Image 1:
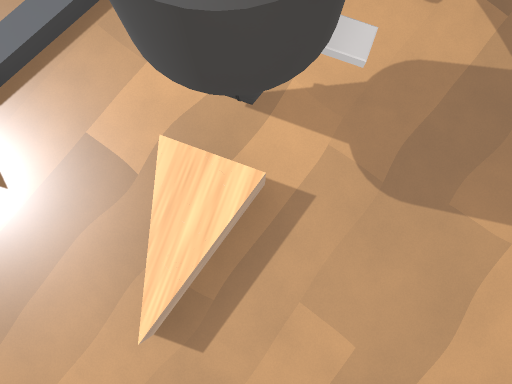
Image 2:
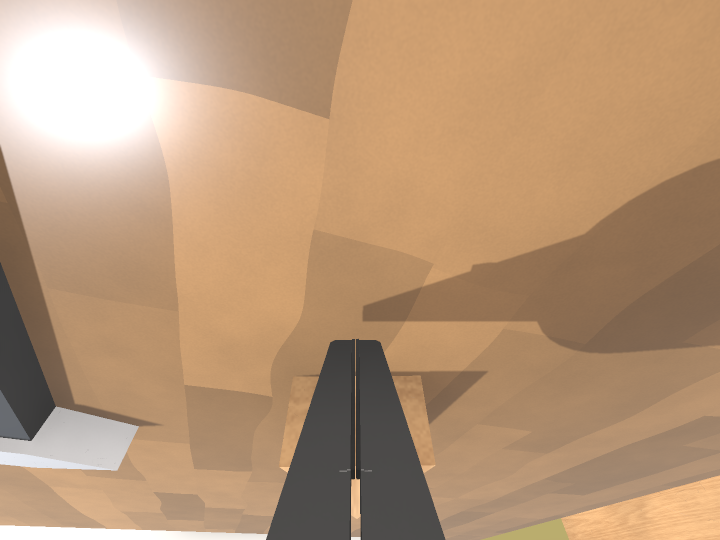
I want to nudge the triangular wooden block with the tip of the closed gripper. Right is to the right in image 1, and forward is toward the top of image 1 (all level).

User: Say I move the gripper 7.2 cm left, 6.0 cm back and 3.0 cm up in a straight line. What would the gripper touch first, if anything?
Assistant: The triangular wooden block
